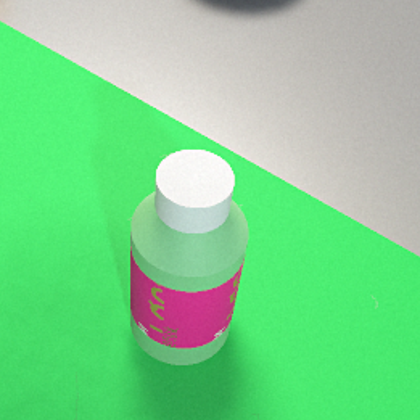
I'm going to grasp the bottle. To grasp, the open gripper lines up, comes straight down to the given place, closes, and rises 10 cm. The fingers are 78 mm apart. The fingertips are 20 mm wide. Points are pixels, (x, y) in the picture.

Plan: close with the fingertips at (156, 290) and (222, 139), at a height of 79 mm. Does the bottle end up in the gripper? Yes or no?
Yes
